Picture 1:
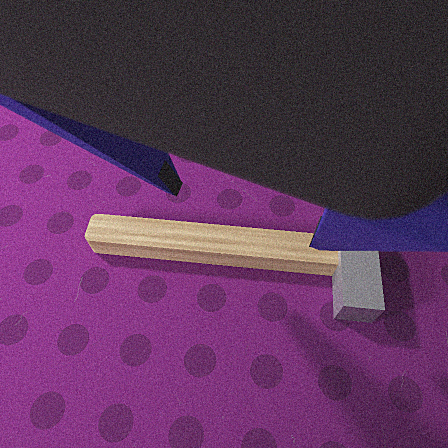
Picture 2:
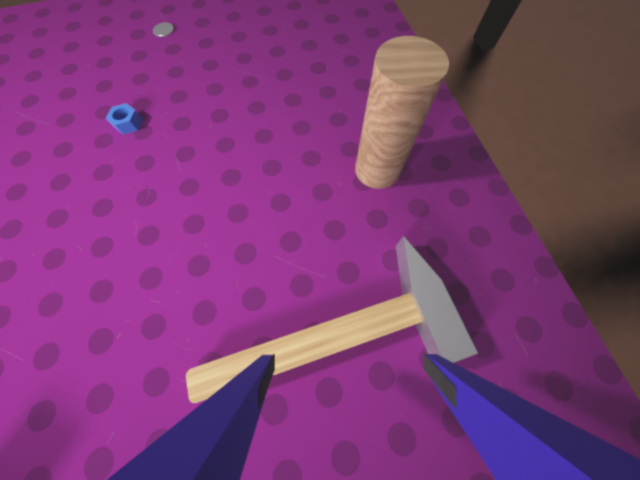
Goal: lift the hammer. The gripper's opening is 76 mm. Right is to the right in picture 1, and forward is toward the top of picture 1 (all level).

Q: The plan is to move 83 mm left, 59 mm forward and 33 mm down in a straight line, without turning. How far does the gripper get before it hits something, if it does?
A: All the way
